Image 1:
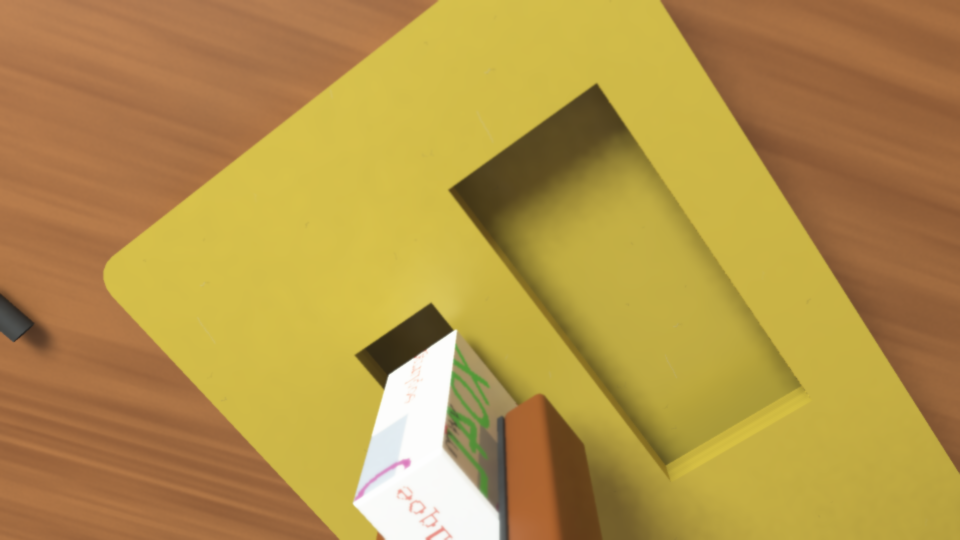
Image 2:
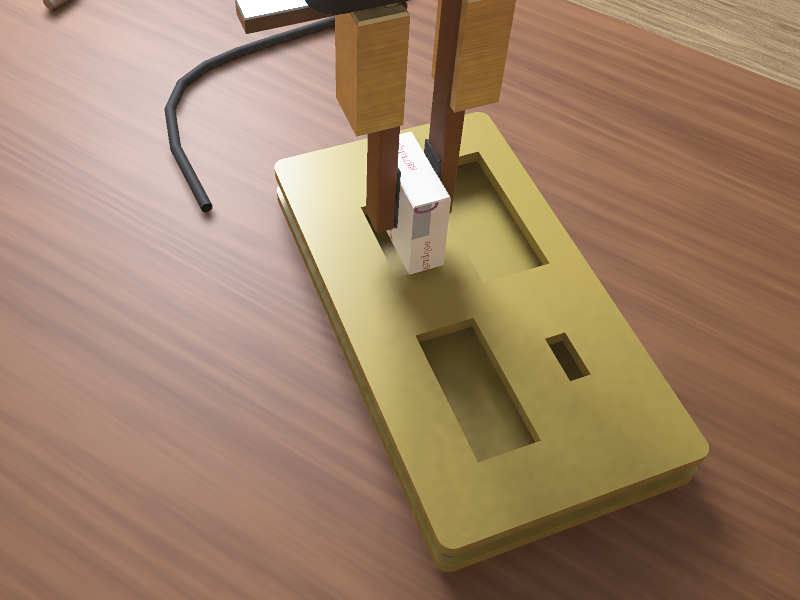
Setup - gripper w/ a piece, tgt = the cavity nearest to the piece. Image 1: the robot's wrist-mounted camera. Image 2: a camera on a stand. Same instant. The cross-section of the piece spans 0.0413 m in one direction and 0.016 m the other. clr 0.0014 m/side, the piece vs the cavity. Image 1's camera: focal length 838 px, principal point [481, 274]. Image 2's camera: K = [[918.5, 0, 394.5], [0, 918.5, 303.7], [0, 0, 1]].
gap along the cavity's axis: 0.33 cm
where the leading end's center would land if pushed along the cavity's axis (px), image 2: [407, 241]
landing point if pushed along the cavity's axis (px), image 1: [488, 421]
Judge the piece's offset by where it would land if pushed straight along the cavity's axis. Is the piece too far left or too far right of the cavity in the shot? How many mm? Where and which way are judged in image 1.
Right, 5.4 mm
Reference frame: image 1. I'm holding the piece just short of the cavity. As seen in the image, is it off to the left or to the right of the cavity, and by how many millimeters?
To the right, 5.4 mm
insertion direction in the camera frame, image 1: [0.02, -0.34, 0.94]
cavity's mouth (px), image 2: [397, 236]
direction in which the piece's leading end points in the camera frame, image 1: [0.02, -0.34, 0.94]
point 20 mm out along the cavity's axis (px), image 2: [399, 204]
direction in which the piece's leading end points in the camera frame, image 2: [-0.03, 0.61, 0.79]
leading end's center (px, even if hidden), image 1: [487, 429]
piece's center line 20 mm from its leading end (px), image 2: [410, 205]
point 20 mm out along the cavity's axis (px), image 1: [456, 469]
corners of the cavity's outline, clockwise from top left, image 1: [354, 355], [431, 302], [564, 467], [489, 512]
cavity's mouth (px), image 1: [461, 412]
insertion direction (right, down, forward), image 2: [-0.03, 0.61, 0.79]
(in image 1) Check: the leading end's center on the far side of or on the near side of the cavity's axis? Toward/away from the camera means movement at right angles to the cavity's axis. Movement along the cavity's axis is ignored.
far side
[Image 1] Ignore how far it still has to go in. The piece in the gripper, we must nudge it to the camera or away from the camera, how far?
To the camera, 1.6 mm.
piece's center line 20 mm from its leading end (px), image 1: [486, 489]
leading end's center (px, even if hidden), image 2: [408, 236]
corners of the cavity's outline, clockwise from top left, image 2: [360, 207], [398, 197], [436, 266], [396, 277]
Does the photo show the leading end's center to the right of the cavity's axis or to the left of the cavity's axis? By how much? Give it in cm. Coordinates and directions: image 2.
right, 0.47 cm
